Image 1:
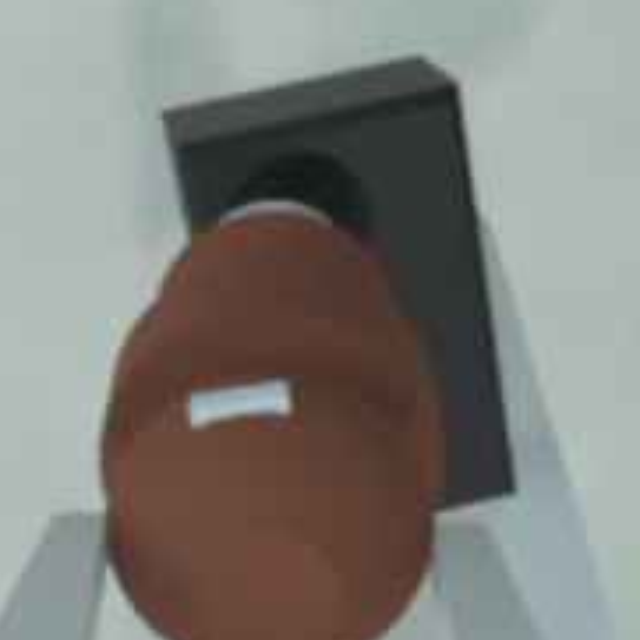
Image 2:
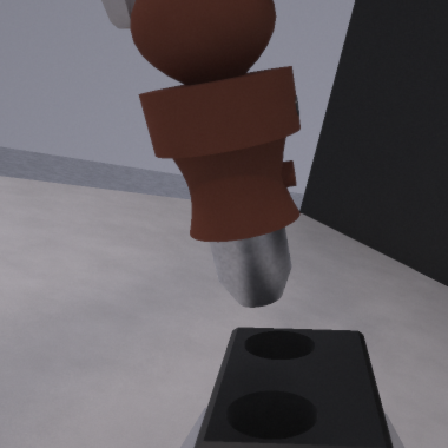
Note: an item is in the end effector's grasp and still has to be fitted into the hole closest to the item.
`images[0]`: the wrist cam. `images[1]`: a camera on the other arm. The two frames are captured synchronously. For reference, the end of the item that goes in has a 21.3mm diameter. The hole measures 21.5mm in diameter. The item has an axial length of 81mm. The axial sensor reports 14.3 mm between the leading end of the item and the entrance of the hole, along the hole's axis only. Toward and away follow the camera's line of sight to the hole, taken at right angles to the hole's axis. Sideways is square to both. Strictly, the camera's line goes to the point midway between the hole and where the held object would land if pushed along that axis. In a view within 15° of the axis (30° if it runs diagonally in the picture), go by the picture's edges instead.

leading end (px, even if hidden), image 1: [276, 249]
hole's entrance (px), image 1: [302, 222]
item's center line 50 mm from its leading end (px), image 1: [271, 430]
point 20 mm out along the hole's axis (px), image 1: [326, 261]
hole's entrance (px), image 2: [279, 344]
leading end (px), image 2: [260, 297]
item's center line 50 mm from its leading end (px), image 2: [222, 114]
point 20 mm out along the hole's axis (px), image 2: [280, 280]
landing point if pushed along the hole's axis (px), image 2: [260, 341]
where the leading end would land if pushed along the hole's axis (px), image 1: [261, 222]

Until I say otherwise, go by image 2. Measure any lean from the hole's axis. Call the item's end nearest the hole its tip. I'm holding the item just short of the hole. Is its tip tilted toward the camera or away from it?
Away from the camera.

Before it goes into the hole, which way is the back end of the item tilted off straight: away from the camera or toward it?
The back end is tilted 5° toward the camera.

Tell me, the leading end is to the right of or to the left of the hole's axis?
left

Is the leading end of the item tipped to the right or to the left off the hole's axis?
right

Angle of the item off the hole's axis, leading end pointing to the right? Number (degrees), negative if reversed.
+11

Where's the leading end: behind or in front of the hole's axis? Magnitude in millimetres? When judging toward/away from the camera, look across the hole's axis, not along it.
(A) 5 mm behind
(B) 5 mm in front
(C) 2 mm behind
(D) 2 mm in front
C

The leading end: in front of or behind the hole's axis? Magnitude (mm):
behind, 2 mm
